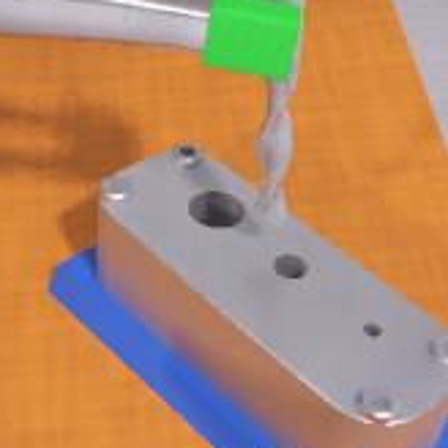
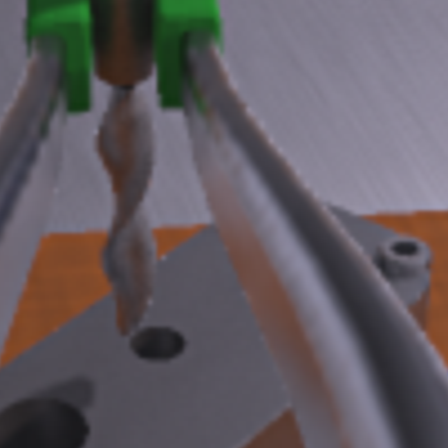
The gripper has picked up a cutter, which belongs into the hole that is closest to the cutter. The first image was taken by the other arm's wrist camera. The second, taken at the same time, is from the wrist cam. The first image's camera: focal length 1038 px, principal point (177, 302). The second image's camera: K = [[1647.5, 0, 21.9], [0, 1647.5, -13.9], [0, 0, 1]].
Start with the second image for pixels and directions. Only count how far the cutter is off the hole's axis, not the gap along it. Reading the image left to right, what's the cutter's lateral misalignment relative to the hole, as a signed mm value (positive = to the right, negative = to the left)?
-3.2 mm

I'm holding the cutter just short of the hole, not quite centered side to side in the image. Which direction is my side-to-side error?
Leftward.

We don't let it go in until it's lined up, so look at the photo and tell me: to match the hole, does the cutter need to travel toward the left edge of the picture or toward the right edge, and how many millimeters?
Toward the right edge, 3.2 mm

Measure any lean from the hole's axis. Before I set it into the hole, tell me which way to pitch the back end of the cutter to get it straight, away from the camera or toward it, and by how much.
Away from the camera by 5°

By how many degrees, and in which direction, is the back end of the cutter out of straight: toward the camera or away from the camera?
5°, toward the camera

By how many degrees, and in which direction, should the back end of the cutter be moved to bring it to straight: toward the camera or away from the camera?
5°, away from the camera

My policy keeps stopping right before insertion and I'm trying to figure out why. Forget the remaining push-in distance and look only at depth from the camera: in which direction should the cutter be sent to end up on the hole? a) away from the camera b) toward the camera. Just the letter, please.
a

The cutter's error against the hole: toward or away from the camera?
Toward

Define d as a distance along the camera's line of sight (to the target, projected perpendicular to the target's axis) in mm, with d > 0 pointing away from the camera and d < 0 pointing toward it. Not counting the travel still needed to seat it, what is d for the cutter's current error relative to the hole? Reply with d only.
-5.7
